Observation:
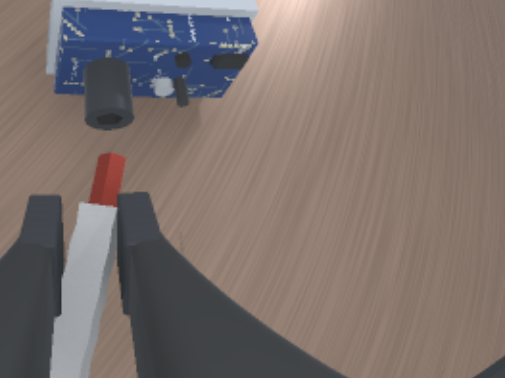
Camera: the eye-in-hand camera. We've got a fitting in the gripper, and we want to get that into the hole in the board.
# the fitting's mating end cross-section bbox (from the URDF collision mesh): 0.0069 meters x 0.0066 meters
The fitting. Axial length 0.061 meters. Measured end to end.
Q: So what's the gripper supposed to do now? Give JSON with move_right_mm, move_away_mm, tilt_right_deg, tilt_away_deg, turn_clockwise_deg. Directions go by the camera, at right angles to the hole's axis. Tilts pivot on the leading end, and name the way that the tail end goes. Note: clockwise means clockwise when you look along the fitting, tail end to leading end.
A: {"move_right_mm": -0.3, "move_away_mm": 1.6, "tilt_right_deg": 13, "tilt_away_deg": 2, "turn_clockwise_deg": 17}
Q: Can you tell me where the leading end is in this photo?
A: (113, 157)
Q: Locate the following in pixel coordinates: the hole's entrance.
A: (109, 119)
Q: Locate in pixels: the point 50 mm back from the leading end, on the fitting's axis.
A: (69, 351)
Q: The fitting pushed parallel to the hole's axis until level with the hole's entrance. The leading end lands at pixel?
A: (110, 116)
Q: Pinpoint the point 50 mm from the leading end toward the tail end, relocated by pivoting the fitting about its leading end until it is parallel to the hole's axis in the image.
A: (122, 355)
